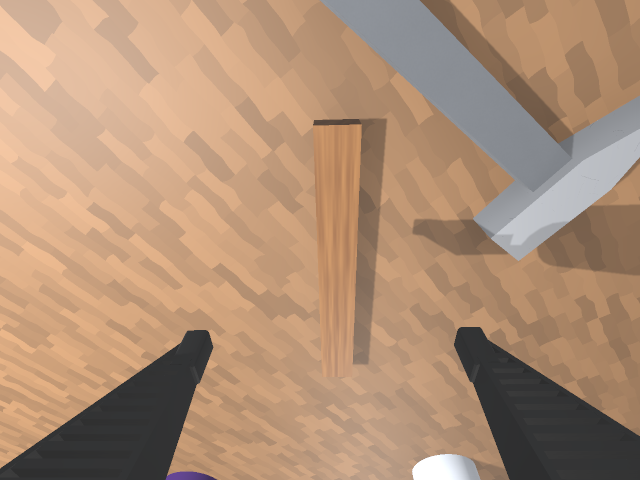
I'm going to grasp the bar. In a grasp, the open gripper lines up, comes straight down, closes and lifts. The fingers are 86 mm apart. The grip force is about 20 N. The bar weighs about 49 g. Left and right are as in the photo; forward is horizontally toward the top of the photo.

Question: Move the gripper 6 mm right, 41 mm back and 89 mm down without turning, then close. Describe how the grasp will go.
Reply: The fingers miss it, and close on air.

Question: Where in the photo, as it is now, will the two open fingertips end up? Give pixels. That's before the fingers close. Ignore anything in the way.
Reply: [272, 279] and [403, 277]

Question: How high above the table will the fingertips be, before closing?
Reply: 19 mm

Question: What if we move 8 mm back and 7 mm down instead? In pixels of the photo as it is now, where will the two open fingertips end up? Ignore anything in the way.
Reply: [221, 339] and [443, 337]

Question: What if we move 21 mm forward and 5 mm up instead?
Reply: [195, 304] and [475, 300]

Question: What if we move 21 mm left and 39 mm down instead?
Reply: [192, 273] and [378, 270]

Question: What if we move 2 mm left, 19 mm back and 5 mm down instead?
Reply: [219, 361] and [435, 359]
